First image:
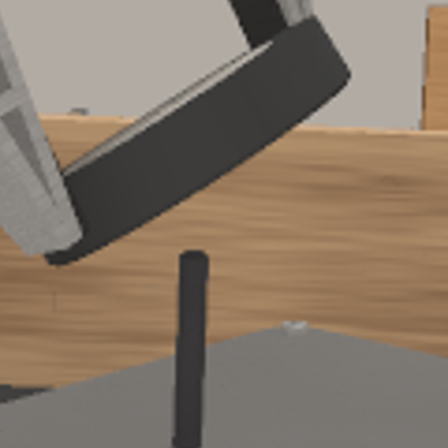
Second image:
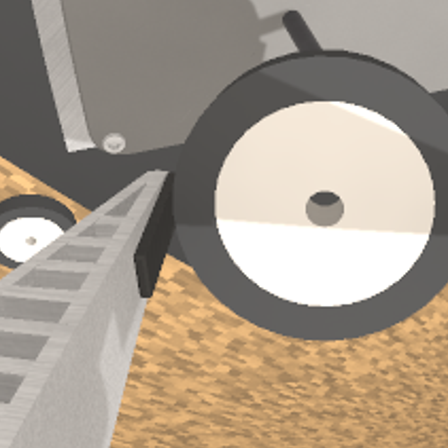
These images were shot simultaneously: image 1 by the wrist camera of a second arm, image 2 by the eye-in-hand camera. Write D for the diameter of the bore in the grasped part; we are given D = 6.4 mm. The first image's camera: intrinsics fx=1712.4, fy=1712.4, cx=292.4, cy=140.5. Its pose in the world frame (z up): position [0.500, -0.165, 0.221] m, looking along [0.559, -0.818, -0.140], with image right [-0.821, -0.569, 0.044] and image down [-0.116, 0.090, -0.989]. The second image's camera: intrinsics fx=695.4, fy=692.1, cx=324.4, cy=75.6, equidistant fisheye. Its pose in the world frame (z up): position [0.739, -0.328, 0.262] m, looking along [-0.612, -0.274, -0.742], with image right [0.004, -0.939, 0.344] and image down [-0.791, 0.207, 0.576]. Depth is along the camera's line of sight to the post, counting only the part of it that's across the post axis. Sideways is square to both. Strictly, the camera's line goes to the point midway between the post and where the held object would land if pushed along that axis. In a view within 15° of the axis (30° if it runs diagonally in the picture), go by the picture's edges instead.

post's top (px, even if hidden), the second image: (340, 100)
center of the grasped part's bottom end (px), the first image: (203, 170)

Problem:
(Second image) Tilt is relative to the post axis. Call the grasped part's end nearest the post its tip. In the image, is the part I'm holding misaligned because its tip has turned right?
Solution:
Yes

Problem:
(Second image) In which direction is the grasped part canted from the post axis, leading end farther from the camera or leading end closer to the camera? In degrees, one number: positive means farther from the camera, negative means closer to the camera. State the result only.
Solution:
34

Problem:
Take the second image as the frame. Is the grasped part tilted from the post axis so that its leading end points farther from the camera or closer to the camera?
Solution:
farther
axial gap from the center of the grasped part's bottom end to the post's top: 14.2 mm
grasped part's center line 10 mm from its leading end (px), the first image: (165, 112)
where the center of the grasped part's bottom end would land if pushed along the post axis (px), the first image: (199, 267)

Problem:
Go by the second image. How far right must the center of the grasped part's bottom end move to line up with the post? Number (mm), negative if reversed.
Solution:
10.5
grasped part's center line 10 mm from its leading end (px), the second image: (324, 208)
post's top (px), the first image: (194, 251)
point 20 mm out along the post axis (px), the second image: (383, 170)
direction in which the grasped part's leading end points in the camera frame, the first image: [0.53, 0.84, 0.09]
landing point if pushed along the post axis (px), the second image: (299, 139)
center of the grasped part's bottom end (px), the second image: (324, 189)

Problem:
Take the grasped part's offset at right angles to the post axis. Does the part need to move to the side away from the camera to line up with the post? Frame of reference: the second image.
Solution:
No

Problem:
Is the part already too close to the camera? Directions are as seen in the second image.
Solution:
No
